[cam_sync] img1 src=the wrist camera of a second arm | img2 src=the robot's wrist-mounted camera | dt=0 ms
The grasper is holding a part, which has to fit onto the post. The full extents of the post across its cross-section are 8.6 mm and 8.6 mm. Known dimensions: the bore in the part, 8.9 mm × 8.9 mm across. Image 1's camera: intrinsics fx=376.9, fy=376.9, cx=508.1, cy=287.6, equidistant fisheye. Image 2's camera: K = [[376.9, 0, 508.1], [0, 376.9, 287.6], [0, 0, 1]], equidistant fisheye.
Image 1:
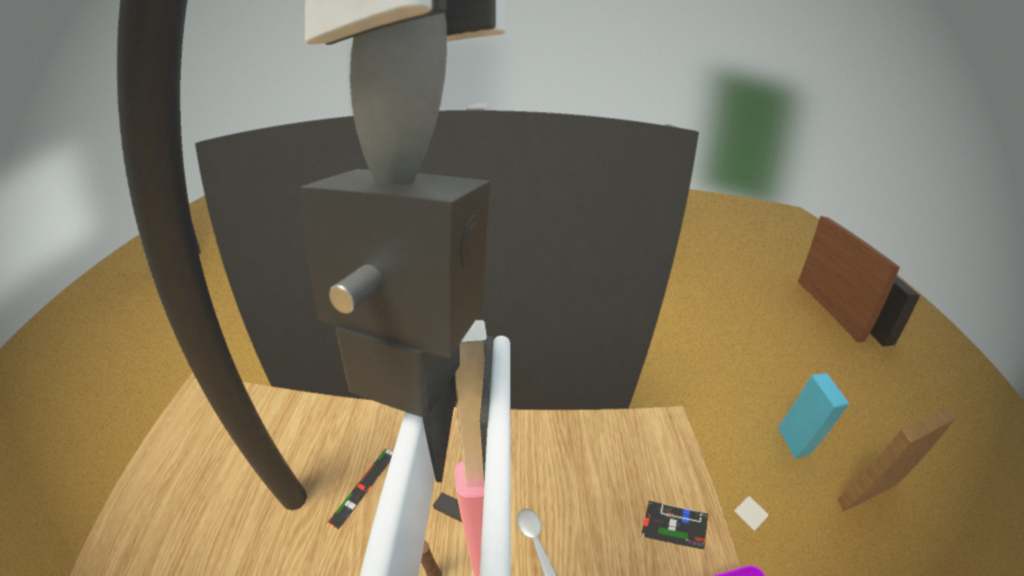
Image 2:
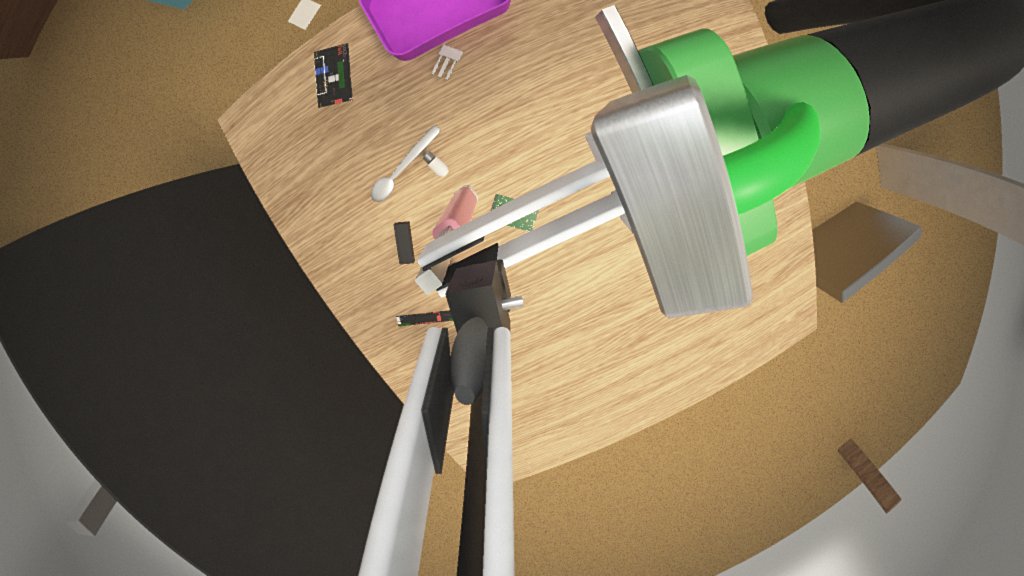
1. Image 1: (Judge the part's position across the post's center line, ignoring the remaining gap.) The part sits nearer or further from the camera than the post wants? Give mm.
Nearer, 19.7 mm.
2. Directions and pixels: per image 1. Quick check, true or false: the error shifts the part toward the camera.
True
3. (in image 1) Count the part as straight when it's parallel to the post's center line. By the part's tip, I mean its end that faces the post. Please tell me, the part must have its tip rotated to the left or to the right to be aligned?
To the right.
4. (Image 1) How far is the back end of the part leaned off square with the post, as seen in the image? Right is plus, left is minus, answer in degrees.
4°
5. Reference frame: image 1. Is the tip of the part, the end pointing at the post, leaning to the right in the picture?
No
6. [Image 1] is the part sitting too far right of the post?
no
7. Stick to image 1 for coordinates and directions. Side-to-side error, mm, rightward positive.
-13.8 mm
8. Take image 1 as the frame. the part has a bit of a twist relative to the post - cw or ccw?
cw
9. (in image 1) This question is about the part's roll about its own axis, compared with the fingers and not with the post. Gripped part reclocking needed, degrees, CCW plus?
-12°
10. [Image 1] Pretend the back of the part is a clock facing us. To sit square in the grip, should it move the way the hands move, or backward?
It should move the way the hands move, 12°.
